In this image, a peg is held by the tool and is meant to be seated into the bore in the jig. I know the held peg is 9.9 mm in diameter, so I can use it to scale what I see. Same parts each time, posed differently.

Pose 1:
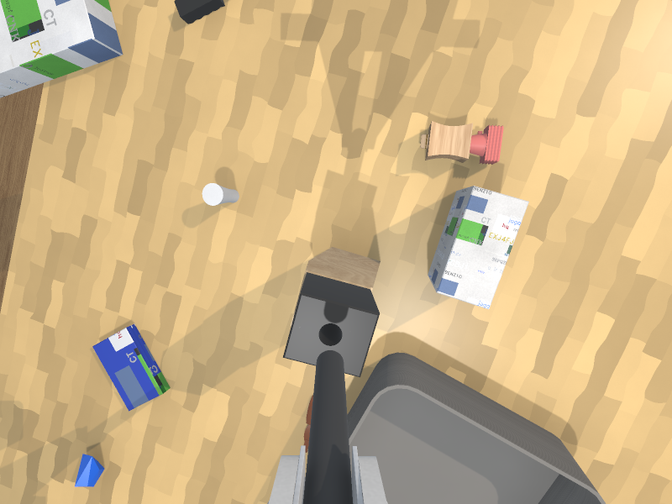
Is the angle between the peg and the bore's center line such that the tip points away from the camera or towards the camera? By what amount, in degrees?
0°

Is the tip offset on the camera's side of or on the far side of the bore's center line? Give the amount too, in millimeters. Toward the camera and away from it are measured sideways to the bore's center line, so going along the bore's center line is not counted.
0.0 mm
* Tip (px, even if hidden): (330, 361)
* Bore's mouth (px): (330, 334)
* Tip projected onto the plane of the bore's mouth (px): (330, 334)
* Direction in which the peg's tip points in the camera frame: [-0.01, -0.16, 0.99]

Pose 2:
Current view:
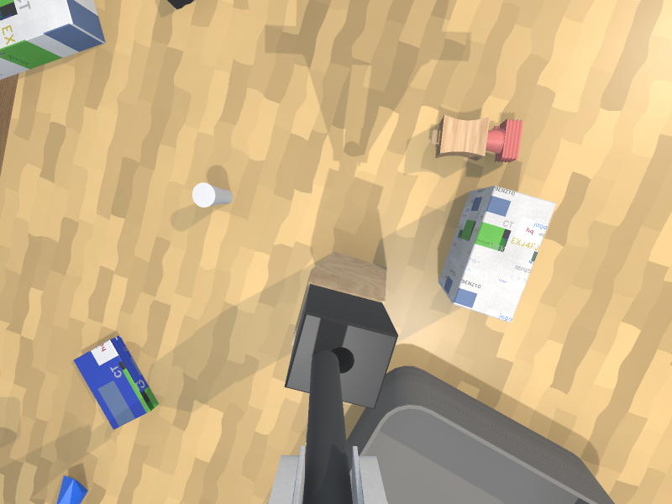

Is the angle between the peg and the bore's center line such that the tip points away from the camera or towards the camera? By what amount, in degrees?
0°

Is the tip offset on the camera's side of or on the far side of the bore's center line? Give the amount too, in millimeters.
Camera's side, 0.5 mm
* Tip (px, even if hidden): (325, 361)
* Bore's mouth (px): (340, 360)
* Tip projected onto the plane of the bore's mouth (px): (325, 359)
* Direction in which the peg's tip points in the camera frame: [-0.04, -0.16, 0.99]

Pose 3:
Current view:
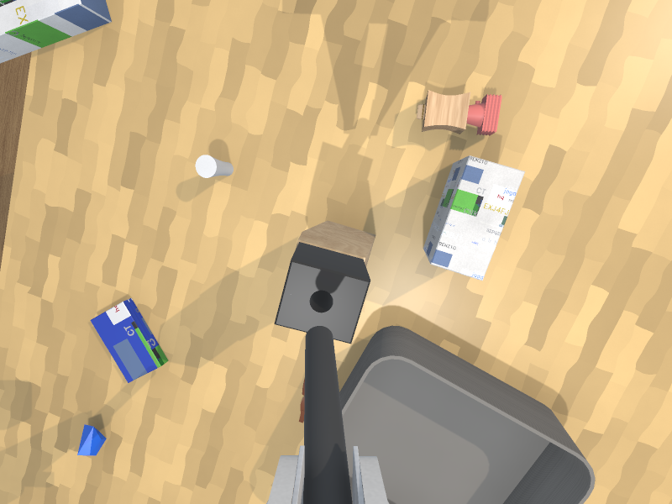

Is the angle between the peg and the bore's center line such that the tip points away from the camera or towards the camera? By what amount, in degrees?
Towards, 7°

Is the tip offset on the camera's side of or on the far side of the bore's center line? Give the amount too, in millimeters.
Far side, 2.7 mm
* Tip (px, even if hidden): (319, 336)
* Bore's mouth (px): (321, 301)
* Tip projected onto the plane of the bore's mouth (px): (321, 307)
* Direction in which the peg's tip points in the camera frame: [-0.07, -0.32, 0.94]

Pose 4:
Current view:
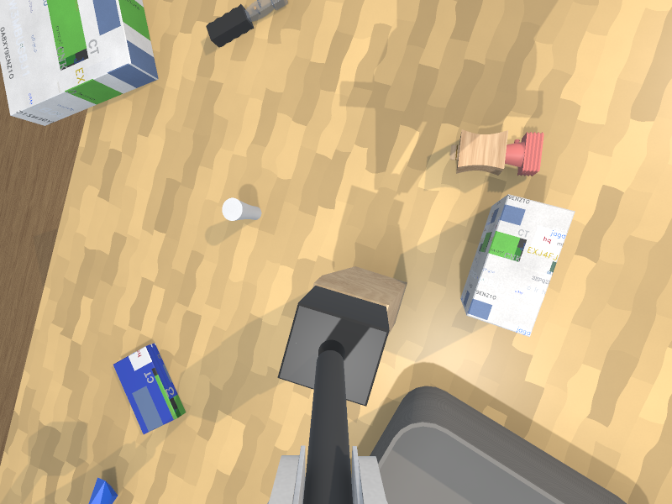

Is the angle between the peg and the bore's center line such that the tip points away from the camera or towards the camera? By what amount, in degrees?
Towards, 3°

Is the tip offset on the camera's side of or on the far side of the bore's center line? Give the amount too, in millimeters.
Far side, 1.8 mm
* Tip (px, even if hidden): (330, 361)
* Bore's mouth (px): (331, 353)
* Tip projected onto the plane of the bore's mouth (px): (331, 358)
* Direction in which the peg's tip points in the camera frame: [-0.01, -0.16, 0.99]
